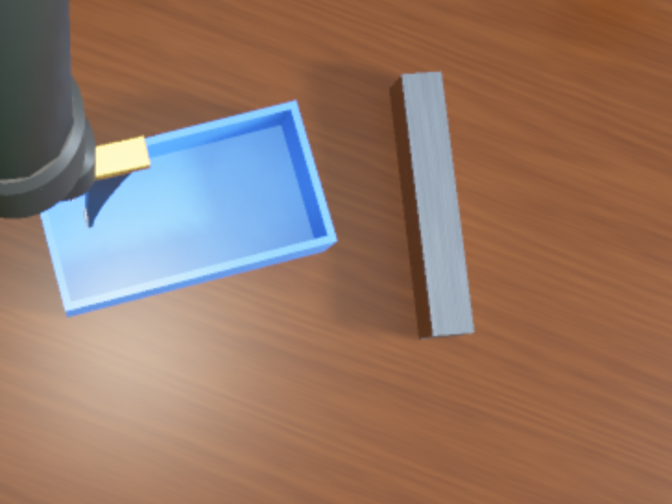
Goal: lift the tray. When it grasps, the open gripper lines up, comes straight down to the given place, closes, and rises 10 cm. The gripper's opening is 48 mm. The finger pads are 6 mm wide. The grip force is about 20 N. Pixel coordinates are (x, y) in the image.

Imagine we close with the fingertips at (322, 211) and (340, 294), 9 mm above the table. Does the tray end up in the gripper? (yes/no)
no
